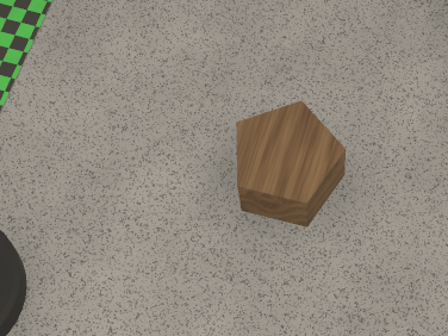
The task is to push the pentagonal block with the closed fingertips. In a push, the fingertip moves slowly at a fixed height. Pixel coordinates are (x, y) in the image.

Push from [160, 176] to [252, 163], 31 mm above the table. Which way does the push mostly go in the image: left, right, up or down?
right

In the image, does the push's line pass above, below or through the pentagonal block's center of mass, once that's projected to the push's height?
Through it

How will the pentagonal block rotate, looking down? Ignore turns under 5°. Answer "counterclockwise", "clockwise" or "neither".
neither
